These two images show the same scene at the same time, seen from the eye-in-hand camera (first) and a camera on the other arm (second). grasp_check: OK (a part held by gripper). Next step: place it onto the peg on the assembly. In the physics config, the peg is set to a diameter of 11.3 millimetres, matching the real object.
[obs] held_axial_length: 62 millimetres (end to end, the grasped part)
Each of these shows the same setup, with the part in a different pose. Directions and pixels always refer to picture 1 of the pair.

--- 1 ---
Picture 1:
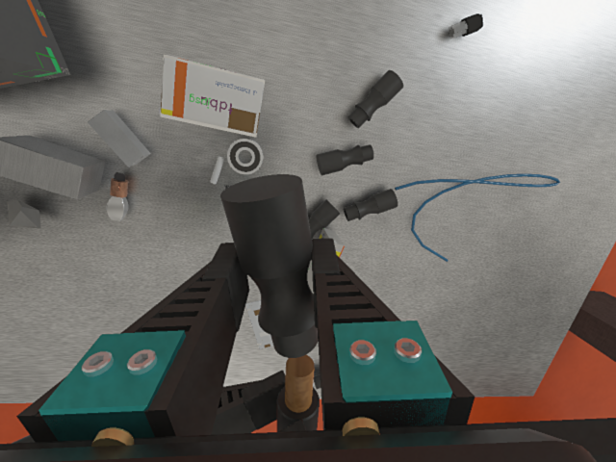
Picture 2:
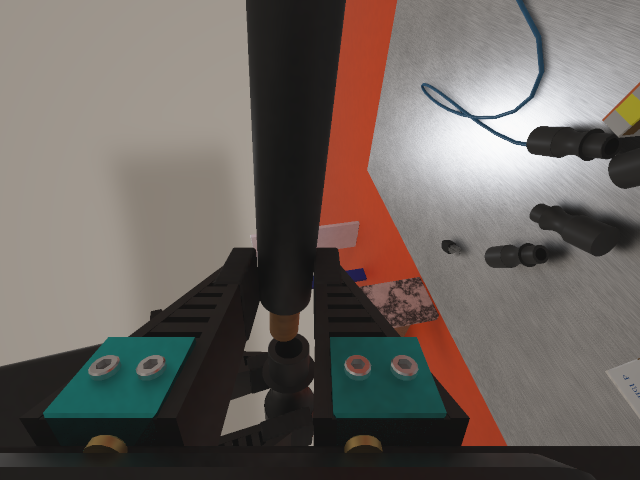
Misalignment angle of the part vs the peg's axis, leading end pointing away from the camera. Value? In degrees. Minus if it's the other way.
1

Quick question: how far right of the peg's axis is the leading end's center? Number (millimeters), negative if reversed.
-2
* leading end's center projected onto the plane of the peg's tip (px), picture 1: x=295, y=361
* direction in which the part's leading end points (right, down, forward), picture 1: [0.15, 0.89, 0.44]

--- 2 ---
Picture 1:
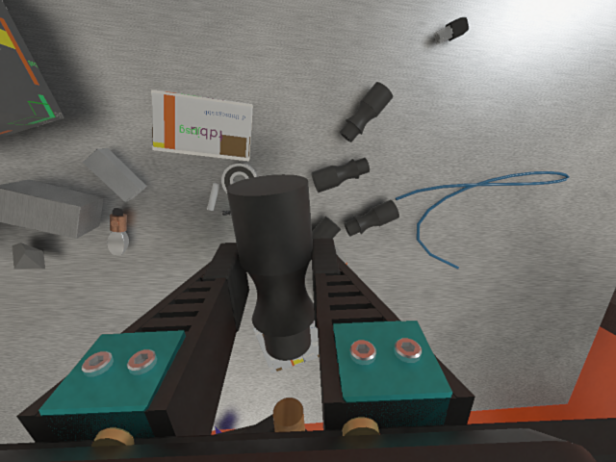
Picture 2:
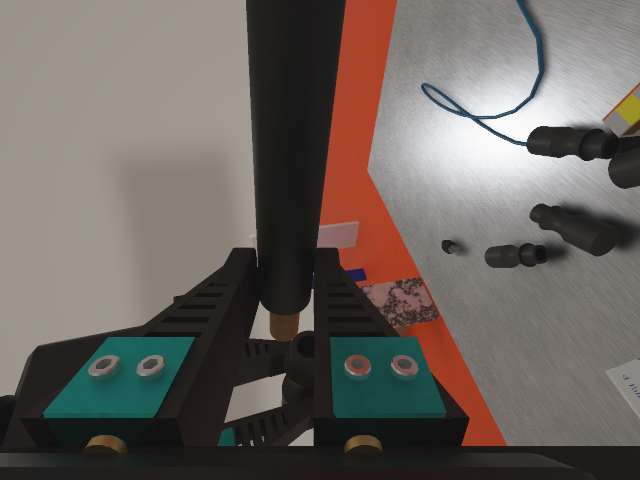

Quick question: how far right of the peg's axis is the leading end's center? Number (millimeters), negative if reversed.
2
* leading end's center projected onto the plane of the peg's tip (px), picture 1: x=291, y=381
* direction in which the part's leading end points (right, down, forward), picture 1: [0.07, 0.92, 0.39]
